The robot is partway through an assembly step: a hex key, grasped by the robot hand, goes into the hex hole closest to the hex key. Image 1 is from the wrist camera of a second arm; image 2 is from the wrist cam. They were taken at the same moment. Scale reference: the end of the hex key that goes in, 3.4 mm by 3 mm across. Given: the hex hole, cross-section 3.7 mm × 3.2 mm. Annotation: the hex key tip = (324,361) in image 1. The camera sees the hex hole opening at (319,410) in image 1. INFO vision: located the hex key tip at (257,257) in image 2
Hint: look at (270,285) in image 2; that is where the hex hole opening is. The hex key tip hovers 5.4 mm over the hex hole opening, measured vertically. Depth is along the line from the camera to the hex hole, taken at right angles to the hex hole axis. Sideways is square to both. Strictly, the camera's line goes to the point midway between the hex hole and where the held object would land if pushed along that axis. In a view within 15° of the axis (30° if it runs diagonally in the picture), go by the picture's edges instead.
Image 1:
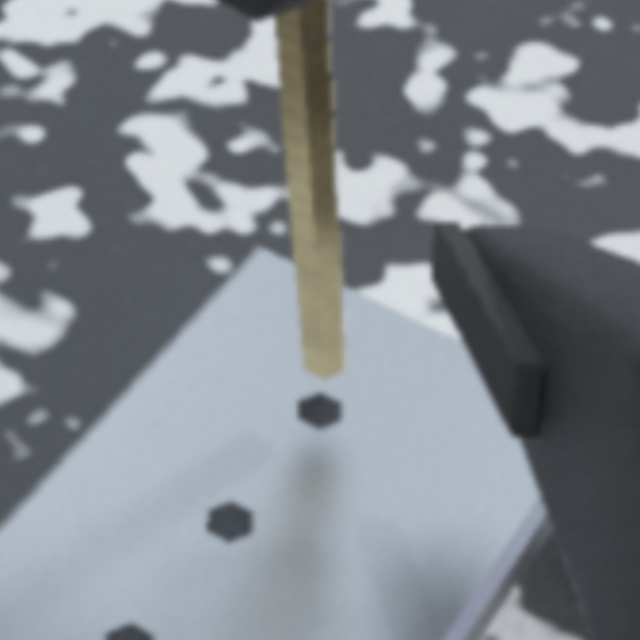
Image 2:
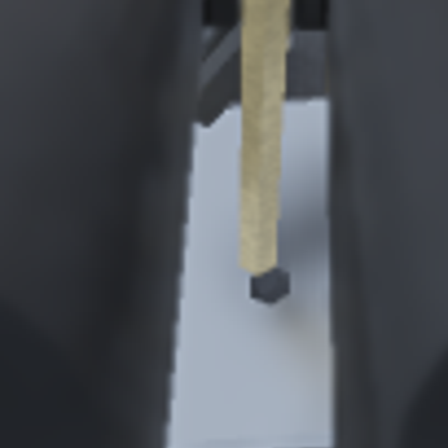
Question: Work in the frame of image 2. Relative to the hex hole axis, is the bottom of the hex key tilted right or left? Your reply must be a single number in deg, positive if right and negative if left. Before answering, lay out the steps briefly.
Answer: Bottom at (257,257)
30 mm back along its center line: (264,61)
If it were straight, that would be at (170,72)
The difference has a component of 88.9 px right
At about 14.83 px/mm, that's 88.9 / 14.83 = 6.0 mm
Its rear end leans asin(6.0 / 30) = 12° that way, so its bottom points left
Final answer: -12

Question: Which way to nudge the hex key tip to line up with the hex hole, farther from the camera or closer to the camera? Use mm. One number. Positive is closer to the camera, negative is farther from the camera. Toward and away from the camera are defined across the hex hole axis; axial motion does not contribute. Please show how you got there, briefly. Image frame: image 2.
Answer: Image 2: bottom at (257,257), hex hole at (270,285)
Image 1: bottom at (324,361), hex hole at (319,410)
Let g be the gap along the axis, d the offset away from image 2's camera, and s the offset to the right in image 2
s ≈ 0.0 mm
In image 2 it looks 2.4 mm out along the axis: 0.44 g + 0.9 d = 2.4
In image 1 it looks 3.5 mm out along the axis: 0.66 g - 0.03 d - 0.75 s = 3.5
Solving: g = 5.3 mm, d = 0.1 mm
Final answer: 0.1

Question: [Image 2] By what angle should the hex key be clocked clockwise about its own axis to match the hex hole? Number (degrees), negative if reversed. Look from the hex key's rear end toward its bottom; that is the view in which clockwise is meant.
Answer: 0

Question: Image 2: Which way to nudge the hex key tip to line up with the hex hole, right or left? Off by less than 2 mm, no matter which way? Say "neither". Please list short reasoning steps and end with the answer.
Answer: Bottom at (257,257), hex hole at (270,285)
Gap along the axis ≈ 5.4 mm
Pushed straight in, it lands at (269,284)
Its miss has a component of 0.0 px right
Scale that way ≈ 12.35 px/mm
Offset = 0.0 / 12.35 = 0.0 mm
Final answer: neither
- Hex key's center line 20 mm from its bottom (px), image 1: (313,193)
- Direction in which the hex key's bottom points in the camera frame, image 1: [0.08, 0.61, 0.79]
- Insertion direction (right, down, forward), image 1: [-0.02, 0.75, 0.67]
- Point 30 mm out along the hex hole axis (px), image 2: (188,110)
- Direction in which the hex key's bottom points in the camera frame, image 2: [-0.09, 0.64, 0.76]
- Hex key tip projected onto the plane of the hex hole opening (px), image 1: (320,411)
